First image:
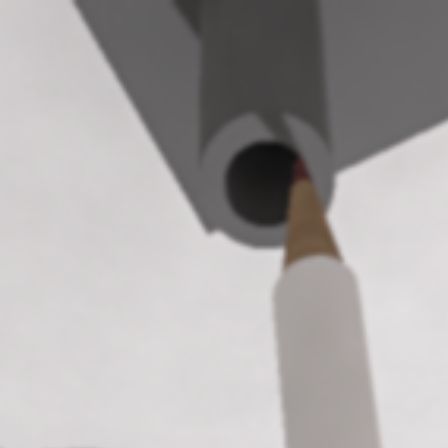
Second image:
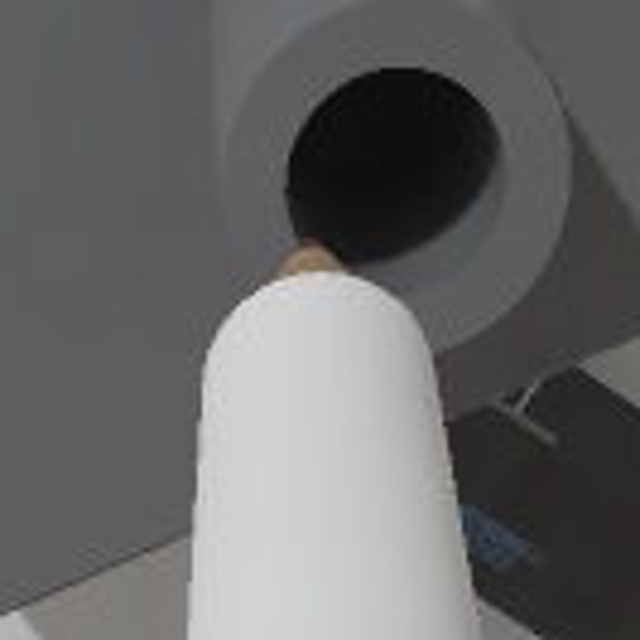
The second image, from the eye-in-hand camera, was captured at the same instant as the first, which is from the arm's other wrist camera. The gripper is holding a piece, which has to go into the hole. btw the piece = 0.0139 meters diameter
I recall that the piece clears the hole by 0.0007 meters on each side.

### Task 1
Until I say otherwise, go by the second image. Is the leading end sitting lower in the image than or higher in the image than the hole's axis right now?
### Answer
Lower
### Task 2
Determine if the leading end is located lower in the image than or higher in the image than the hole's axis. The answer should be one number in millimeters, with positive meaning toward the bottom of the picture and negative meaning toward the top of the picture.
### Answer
4.3
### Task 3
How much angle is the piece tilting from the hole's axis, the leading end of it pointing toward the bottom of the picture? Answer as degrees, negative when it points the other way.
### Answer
0
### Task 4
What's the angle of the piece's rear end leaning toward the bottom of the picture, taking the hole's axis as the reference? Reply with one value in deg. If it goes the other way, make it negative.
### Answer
0
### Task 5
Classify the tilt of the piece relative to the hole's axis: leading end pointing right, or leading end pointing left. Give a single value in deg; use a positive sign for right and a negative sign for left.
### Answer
2
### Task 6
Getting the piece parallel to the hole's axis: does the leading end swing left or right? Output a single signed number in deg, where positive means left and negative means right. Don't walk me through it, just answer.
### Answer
2
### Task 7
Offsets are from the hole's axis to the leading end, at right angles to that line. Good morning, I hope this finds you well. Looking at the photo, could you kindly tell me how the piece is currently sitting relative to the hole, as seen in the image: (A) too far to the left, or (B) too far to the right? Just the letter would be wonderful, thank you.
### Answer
A
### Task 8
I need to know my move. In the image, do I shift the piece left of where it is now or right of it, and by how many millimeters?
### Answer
Right of it, 5.7 mm
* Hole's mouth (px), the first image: (267, 185)
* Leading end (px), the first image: (300, 160)
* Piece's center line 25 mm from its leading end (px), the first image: (312, 262)
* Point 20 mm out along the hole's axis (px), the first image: (270, 265)
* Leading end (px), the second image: (310, 248)
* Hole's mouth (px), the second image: (395, 184)
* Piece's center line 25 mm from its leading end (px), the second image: (316, 352)
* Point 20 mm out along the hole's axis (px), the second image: (420, 260)
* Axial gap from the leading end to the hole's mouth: 0.2 mm
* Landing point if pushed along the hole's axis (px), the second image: (310, 247)
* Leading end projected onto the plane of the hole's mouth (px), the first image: (300, 160)
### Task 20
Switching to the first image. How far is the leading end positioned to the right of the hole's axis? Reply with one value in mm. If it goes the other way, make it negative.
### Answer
5.9
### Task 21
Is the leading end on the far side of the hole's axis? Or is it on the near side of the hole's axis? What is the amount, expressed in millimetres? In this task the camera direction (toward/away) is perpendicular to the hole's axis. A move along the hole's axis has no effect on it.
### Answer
Near side, 4.0 mm
